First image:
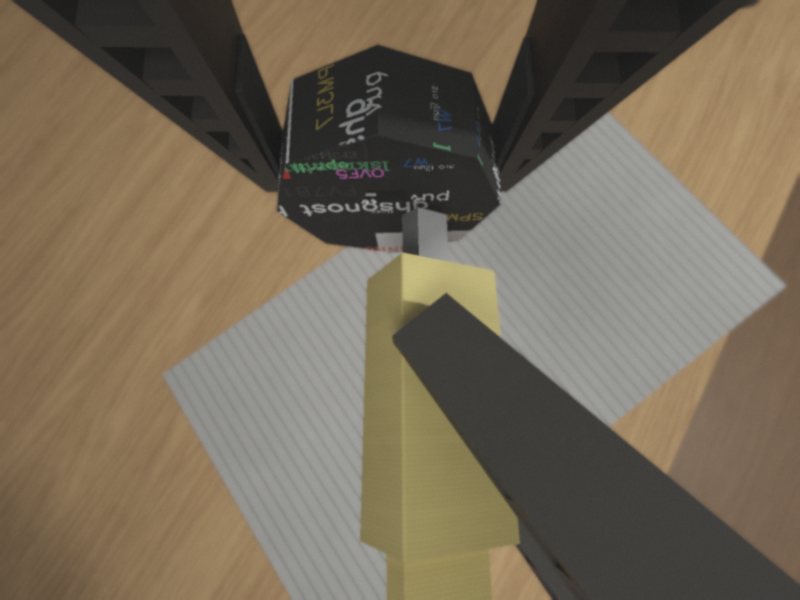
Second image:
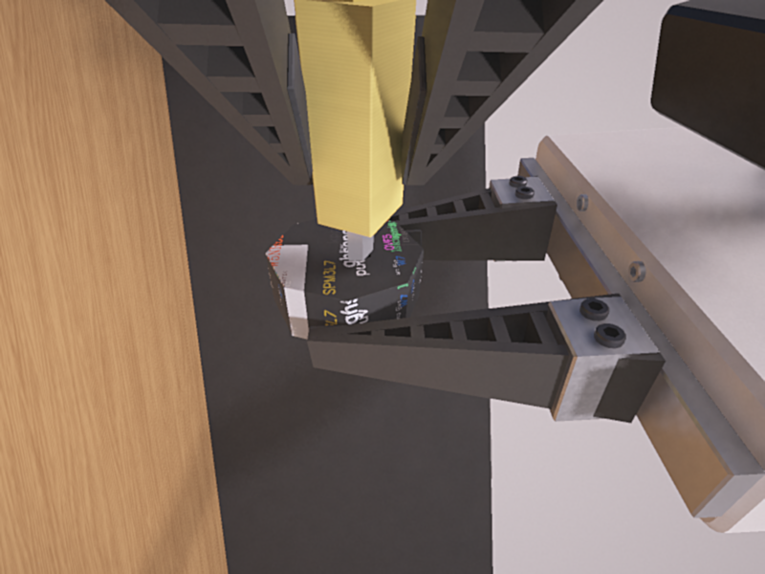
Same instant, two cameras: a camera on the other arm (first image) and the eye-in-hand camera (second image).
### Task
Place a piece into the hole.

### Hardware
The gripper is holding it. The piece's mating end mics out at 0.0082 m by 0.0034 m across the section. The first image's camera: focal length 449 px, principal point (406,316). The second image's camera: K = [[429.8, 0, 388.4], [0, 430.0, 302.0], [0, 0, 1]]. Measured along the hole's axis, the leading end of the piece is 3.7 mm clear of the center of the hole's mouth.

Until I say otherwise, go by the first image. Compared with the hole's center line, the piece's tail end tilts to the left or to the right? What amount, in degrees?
0°
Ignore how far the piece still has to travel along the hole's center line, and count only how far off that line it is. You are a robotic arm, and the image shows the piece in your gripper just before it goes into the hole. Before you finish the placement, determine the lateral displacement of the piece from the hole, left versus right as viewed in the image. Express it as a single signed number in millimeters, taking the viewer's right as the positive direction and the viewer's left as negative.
+7.1 mm
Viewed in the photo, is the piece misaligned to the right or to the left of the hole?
Right
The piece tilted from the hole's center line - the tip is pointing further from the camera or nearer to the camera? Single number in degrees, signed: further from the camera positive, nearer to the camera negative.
0
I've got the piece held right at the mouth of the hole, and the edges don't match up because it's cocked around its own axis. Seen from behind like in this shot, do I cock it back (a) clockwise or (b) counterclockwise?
b
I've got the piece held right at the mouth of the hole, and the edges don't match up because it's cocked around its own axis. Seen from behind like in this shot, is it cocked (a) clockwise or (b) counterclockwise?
a
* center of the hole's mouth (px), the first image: (386,196)
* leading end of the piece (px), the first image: (427,215)
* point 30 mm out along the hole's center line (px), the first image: (388,364)
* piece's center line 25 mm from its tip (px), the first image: (431,355)
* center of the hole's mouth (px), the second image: (362,250)
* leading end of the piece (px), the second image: (362,253)
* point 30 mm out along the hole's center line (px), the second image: (360,136)
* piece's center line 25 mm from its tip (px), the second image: (360,154)
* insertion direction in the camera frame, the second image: [-0.03, 0.76, 0.65]
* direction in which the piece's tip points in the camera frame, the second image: [-0.03, 0.76, 0.65]
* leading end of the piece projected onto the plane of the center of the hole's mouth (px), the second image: (362,265)
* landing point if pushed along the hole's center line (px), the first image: (426,196)
